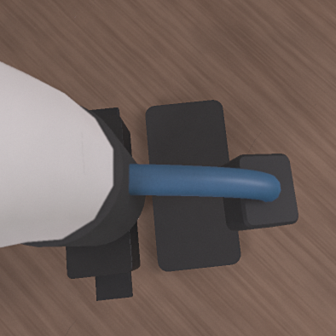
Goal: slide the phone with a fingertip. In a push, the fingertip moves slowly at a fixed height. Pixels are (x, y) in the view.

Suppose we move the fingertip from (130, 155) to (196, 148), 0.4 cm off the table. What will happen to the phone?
It slides, and turns clockwise by about 30° (seen from above).
